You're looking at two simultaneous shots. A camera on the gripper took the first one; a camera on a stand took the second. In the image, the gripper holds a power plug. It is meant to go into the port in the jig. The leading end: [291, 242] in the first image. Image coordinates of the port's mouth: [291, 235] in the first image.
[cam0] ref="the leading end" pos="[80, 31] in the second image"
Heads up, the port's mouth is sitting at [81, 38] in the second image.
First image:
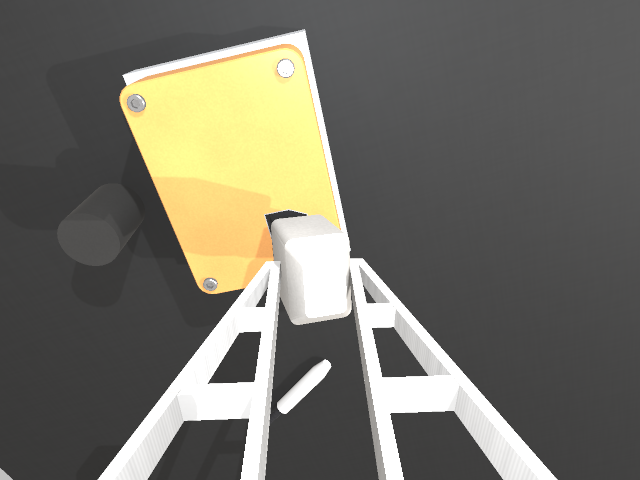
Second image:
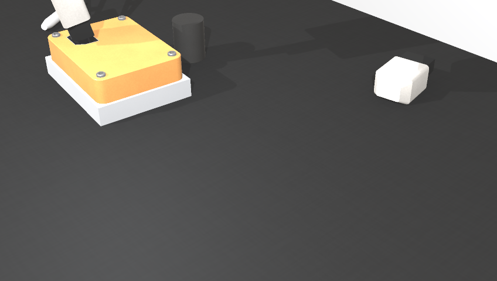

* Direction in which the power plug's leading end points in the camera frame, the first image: [-0.26, -0.26, 0.93]
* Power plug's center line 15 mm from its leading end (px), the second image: [72, 12]
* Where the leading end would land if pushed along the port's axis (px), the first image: [292, 235]
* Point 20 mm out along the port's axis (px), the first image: [289, 264]

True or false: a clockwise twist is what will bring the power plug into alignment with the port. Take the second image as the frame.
False

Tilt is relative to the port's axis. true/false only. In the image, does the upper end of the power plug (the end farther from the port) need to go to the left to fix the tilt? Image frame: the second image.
false

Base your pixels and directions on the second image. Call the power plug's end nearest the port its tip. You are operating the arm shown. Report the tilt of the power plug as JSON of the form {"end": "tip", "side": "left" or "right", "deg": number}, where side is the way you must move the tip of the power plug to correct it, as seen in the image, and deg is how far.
{"end": "tip", "side": "left", "deg": 11}
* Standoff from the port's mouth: 0.5 cm
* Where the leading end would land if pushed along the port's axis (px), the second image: [81, 38]

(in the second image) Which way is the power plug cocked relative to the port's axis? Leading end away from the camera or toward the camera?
Away
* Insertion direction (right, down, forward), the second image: [0.01, 0.84, 0.55]
